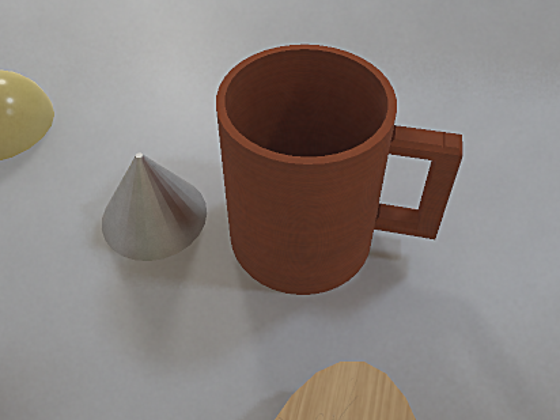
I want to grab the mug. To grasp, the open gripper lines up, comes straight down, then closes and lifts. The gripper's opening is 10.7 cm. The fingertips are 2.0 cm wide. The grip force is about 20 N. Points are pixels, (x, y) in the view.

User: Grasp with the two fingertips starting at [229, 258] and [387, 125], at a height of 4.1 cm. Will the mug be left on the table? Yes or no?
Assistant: No
